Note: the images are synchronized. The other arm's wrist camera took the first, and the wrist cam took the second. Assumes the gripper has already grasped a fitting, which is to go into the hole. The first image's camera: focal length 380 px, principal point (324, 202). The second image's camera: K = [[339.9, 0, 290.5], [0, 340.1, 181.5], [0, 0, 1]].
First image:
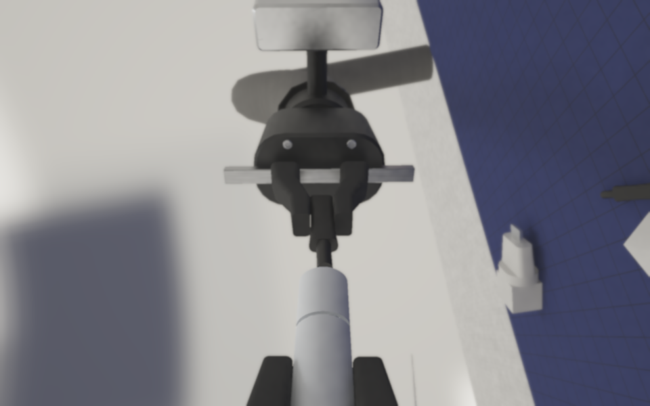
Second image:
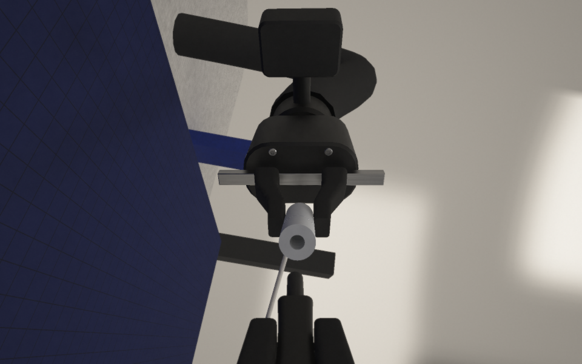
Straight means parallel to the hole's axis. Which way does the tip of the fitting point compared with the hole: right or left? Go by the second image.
Left
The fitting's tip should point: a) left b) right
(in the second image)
b
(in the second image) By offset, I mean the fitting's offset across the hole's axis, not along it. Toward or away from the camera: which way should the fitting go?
Toward the camera
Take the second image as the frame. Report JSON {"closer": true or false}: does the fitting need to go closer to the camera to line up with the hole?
{"closer": true}
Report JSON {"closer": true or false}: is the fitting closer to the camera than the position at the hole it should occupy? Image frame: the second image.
{"closer": false}
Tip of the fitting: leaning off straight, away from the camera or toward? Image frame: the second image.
Toward
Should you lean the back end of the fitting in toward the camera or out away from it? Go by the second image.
toward
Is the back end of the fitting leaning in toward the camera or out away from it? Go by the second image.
away
